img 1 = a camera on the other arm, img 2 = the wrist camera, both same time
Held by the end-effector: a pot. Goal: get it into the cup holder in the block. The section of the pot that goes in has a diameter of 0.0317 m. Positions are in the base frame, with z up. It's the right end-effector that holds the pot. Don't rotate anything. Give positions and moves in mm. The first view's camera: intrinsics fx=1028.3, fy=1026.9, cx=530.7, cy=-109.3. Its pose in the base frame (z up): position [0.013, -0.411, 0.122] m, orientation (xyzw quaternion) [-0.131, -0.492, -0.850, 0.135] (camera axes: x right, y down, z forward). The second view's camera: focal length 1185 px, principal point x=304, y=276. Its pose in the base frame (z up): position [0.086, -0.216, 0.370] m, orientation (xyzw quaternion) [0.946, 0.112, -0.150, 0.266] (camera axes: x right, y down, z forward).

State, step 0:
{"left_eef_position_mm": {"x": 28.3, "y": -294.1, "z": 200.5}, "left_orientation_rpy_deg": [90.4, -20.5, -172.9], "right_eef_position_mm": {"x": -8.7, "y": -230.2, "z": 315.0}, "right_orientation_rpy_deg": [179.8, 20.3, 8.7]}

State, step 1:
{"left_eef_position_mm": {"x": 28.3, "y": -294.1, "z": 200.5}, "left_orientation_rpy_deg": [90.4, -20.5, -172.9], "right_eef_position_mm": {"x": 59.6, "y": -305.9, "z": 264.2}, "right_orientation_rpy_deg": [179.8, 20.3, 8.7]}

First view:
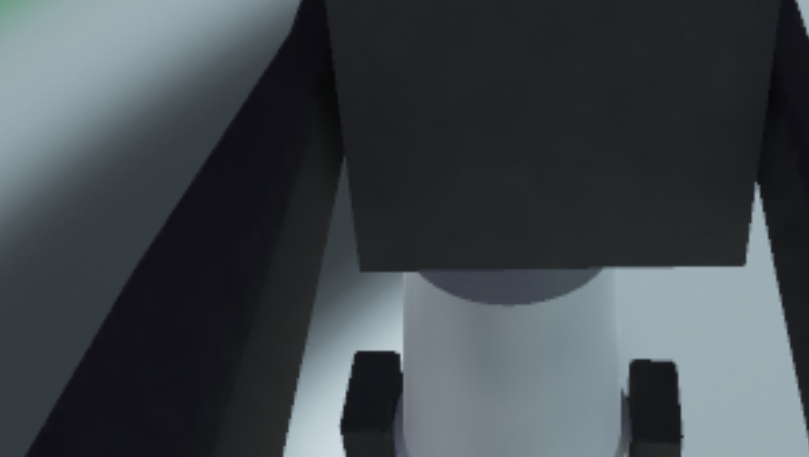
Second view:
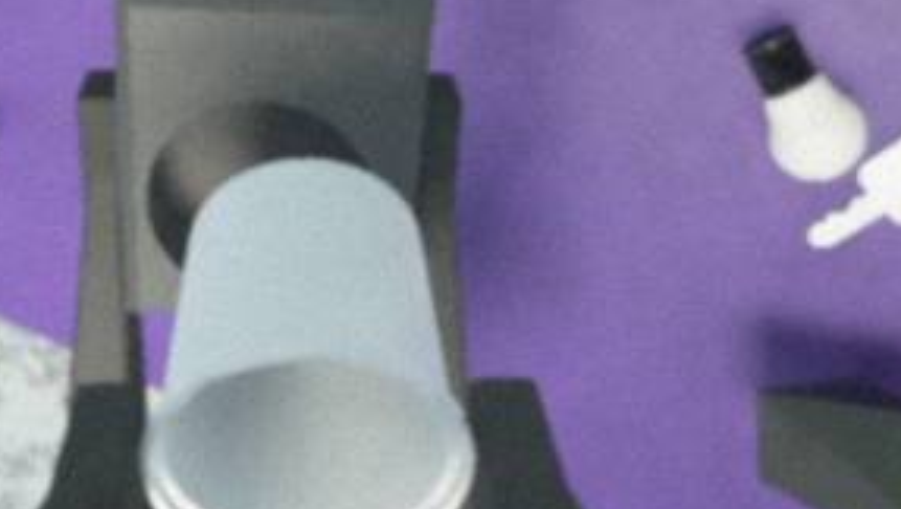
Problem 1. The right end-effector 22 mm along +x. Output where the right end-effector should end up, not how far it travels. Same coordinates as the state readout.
{"x": 81.6, "y": -305.9, "z": 264.2}
